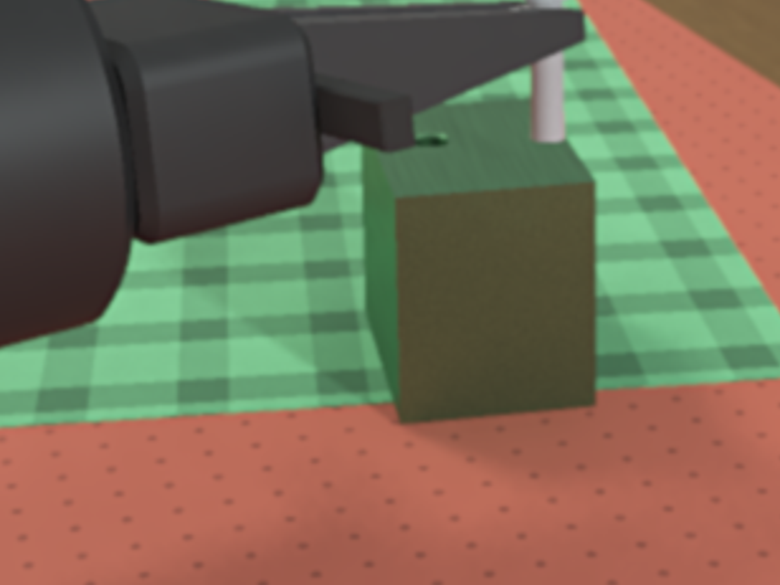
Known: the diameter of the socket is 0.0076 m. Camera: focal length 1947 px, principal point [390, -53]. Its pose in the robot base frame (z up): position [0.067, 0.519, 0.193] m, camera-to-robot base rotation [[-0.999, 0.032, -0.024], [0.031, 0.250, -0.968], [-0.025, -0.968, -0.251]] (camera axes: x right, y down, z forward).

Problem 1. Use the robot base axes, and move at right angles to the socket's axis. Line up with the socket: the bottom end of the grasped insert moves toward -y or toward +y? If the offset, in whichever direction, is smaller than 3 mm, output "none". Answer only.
-y

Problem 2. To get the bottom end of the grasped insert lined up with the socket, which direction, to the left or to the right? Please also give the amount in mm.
Left, 24.1 mm

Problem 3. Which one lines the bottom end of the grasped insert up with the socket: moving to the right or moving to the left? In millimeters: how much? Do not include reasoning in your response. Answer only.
Left, 24.1 mm

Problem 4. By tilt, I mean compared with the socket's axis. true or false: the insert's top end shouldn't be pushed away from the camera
true

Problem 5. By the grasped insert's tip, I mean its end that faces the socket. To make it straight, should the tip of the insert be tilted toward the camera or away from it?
The tip should be tilted 7° away from the camera.

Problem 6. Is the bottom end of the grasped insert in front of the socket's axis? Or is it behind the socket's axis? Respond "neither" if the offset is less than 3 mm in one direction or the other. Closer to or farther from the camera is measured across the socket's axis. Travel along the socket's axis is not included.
In front

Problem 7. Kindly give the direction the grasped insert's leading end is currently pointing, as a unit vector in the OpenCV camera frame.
[0.02, 0.99, 0.12]

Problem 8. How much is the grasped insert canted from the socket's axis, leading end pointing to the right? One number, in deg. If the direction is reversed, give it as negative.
0

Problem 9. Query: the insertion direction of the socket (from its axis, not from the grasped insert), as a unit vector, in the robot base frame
[0.00, 0.00, -1.00]

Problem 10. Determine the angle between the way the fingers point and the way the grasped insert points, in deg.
94°

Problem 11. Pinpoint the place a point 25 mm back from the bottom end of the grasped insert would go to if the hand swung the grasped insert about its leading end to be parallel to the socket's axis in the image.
[547, 18]

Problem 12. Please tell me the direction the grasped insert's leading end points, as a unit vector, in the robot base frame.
[0.00, 0.13, -0.99]

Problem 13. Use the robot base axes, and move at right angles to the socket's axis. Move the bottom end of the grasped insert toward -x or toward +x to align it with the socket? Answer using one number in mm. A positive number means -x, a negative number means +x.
-22.4

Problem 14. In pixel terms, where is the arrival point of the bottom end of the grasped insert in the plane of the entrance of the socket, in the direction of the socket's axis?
[547, 178]

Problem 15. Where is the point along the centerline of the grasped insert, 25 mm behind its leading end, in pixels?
[545, 14]

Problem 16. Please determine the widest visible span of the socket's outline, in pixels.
36 px

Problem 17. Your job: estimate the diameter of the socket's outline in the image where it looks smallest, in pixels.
12 px

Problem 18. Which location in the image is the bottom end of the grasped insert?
[547, 138]

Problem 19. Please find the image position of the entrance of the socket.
[430, 140]

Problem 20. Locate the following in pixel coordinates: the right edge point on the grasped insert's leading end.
[564, 138]

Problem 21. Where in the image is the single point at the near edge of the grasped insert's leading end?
[548, 142]

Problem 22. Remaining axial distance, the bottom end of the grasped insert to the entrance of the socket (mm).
8.5 mm
